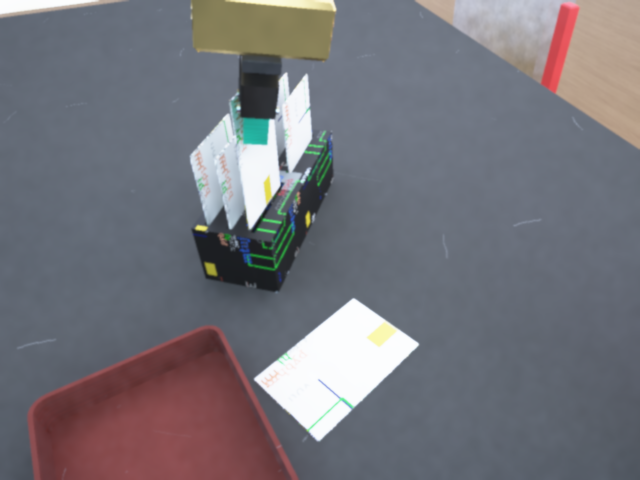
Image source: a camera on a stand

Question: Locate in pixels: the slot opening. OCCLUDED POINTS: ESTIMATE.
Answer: (268, 205)
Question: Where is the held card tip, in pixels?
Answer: (265, 206)
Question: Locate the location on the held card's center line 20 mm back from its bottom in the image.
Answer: (262, 181)
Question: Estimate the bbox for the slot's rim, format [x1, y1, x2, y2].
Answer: [250, 182, 284, 232]
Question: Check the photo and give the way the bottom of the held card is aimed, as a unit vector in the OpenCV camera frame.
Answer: [0.03, 0.78, 0.62]
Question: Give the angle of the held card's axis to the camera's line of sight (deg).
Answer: 56
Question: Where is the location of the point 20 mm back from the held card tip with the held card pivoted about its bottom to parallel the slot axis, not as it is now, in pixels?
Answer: (261, 181)
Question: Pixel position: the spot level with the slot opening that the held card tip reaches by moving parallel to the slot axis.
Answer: (265, 208)
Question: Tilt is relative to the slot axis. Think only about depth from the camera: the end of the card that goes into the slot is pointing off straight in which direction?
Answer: Toward the camera
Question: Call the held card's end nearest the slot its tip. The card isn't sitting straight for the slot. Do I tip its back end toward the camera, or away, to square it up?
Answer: Toward
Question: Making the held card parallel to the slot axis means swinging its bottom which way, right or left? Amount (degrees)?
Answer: 2° right
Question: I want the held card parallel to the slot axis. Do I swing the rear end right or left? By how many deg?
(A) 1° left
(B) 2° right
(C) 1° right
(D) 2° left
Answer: D
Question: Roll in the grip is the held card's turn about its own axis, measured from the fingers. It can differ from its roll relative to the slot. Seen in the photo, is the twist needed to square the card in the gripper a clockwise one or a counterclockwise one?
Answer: It's a counterclockwise twist.
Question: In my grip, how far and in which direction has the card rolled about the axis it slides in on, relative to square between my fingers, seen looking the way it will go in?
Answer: 23° clockwise
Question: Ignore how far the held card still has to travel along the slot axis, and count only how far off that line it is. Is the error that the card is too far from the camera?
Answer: No
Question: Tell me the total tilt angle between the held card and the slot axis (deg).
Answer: 3
